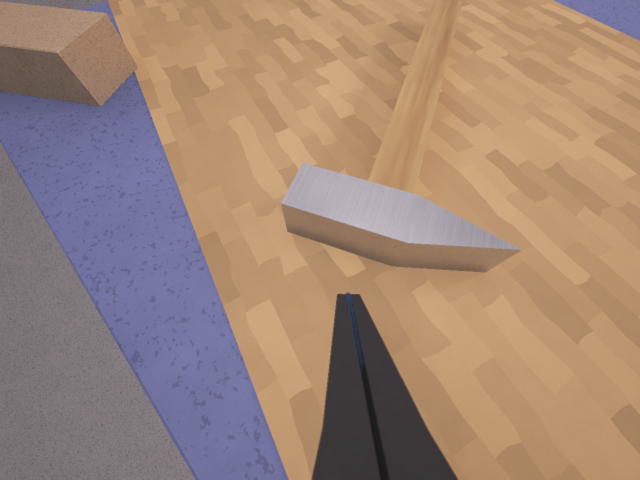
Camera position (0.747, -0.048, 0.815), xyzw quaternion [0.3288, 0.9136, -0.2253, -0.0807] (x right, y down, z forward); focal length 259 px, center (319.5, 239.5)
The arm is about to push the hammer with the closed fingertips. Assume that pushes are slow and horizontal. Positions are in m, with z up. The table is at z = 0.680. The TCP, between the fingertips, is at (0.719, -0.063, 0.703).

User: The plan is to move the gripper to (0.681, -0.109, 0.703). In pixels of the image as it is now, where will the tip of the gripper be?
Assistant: (341, 189)

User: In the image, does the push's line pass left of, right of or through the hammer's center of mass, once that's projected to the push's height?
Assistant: Left of it

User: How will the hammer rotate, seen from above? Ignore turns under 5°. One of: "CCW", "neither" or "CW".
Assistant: CW

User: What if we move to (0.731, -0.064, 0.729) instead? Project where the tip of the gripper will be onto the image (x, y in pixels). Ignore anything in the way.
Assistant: (325, 299)

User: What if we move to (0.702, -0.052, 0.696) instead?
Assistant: (388, 298)
